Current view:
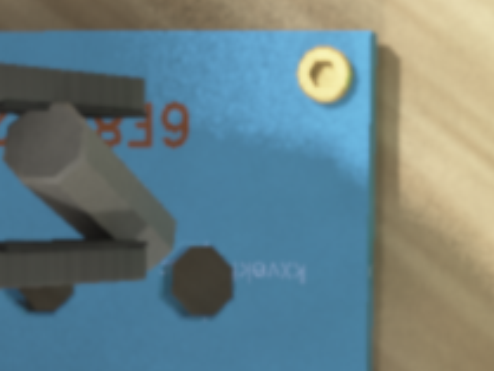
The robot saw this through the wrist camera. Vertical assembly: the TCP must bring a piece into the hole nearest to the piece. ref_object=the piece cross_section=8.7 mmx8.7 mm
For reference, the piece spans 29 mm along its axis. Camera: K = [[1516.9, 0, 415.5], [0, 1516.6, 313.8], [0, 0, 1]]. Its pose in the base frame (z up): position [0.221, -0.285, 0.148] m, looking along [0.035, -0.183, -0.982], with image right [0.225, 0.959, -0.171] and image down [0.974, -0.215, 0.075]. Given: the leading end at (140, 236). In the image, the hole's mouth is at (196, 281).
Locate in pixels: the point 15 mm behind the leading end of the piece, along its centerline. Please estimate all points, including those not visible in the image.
(95, 191)

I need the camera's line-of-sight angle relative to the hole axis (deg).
18.3

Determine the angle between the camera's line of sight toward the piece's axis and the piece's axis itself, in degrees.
26.9

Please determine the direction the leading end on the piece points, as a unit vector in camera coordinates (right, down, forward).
[0.15, 0.27, 0.95]

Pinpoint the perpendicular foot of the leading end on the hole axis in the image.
(151, 289)

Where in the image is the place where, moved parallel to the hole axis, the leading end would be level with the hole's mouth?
(186, 233)

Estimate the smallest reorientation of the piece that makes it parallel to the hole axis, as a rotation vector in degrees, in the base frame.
[5, 20, 0]

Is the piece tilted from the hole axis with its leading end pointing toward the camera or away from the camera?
away

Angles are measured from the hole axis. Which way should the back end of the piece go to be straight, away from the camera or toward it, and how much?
Away from the camera, 3.0 degrees.

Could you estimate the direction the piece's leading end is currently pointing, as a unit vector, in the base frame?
[0.33, -0.09, -0.94]

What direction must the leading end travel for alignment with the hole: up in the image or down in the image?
down

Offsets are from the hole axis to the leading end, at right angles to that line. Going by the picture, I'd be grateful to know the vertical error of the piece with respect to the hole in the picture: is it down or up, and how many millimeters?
Up, 6.3 mm

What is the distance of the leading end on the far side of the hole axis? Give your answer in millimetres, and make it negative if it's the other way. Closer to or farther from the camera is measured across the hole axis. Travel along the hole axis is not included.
0.5

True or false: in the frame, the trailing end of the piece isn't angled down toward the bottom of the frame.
True

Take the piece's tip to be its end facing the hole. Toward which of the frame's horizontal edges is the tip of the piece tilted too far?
Toward the bottom edge

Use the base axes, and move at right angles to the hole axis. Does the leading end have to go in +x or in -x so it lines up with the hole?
+x

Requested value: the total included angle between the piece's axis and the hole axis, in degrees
20.1
